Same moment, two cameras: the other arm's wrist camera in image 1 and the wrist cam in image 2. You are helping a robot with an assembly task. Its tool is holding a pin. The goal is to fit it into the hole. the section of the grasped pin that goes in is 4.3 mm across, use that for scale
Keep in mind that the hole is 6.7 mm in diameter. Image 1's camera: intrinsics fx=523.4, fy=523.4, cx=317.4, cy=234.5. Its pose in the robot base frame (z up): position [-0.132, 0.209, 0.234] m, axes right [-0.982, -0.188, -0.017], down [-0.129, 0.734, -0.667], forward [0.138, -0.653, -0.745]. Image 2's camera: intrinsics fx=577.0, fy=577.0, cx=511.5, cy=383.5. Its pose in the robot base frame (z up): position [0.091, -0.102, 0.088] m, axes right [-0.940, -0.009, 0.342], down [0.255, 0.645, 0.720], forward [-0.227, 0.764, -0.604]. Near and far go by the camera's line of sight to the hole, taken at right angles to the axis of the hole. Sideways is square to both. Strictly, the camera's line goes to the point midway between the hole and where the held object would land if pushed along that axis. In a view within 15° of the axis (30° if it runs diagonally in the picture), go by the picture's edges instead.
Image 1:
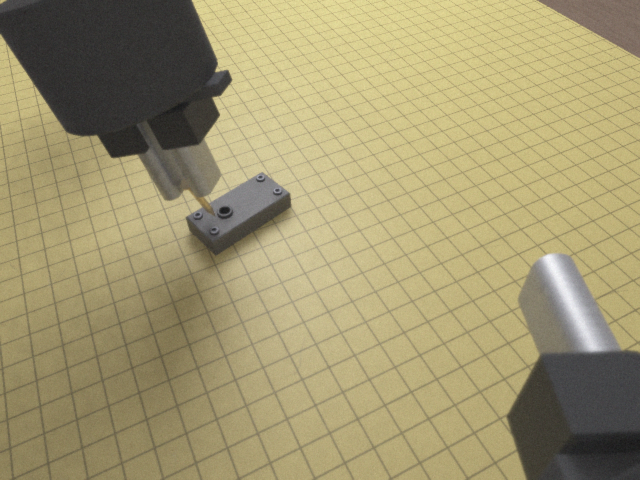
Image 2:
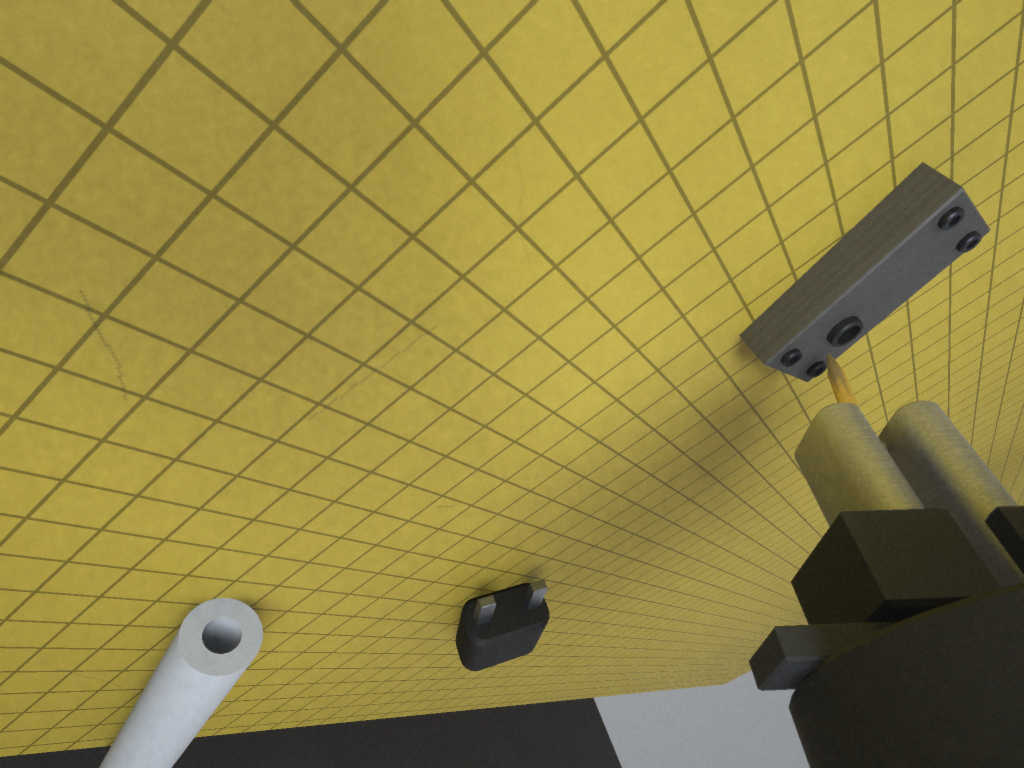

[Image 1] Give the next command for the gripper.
Tilt the pin's rear end 20 degrees right, pivoting on its leading end. Move the pin 6.1 mm right and 3.3 mm away from the camera. Then push it straight in.
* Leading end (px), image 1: (215, 216)
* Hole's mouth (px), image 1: (224, 210)
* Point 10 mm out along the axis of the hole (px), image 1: (222, 198)
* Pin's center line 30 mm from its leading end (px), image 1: (187, 183)
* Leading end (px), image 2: (828, 353)
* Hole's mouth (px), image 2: (848, 335)
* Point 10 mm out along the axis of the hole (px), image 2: (875, 360)
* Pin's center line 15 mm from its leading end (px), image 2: (846, 400)
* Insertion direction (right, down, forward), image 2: [-0.34, -0.72, 0.60]
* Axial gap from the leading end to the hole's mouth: 0.3 mm
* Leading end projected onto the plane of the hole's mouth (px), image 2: (827, 353)
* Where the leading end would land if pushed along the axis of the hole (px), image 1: (215, 216)
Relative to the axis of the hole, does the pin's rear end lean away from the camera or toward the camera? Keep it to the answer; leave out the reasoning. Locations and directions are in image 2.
Toward
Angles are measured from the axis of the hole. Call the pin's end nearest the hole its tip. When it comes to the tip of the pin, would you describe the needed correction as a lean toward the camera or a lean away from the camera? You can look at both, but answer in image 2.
Toward
